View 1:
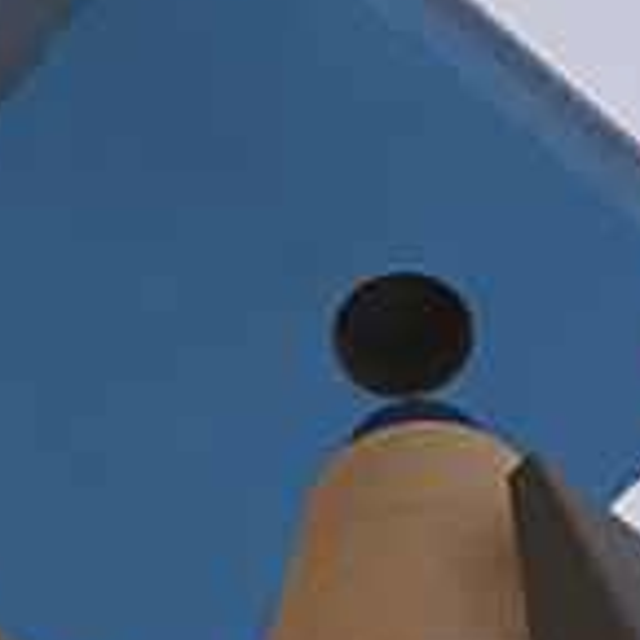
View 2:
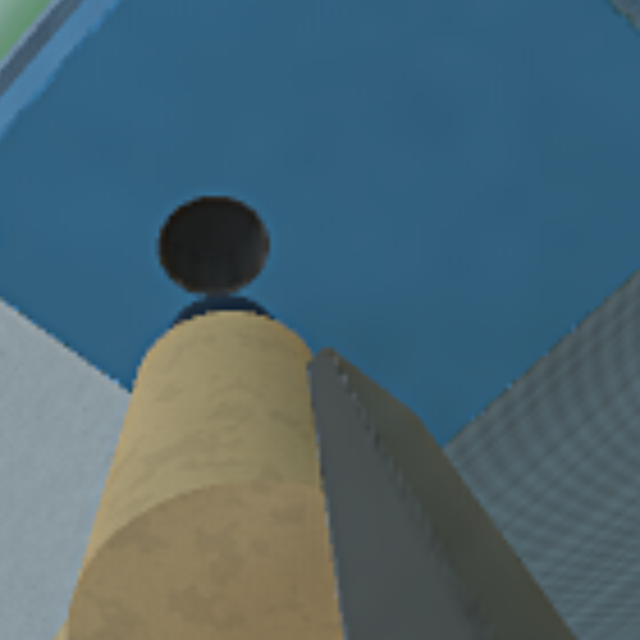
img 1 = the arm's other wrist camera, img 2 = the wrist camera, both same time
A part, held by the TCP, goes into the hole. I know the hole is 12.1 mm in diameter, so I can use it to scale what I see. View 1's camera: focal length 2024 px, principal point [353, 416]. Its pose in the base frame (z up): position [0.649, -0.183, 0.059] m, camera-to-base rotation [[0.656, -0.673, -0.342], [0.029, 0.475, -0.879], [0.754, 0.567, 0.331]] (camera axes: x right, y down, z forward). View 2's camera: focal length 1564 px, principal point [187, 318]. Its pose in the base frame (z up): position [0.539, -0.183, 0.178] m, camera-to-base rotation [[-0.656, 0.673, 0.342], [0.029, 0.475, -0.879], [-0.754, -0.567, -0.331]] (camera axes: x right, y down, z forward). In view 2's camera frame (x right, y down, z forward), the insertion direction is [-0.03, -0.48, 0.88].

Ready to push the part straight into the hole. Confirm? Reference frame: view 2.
Yes. It's lined up and straight, so guide it straight in.
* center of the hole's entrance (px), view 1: [402, 336]
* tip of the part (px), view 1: [416, 459]
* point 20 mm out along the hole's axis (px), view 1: [414, 442]
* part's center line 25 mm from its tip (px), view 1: [437, 634]
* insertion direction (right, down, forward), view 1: [-0.03, -0.48, 0.88]
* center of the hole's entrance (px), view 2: [213, 246]
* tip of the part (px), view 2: [223, 341]
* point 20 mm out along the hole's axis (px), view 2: [221, 328]
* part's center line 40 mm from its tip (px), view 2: [247, 580]
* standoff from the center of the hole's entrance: 22.9 mm
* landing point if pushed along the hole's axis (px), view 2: [213, 246]
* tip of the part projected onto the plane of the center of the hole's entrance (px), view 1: [402, 336]
